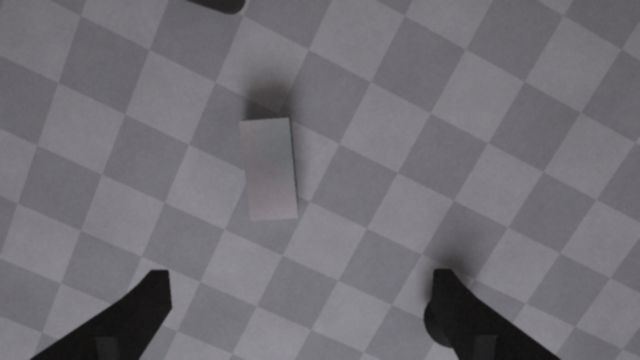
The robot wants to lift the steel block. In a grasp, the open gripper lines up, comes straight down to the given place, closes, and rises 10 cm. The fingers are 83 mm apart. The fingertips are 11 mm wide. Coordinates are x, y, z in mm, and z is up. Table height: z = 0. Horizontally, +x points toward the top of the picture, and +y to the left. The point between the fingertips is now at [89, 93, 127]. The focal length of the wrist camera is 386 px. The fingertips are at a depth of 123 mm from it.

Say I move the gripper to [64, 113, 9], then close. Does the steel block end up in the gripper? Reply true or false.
false
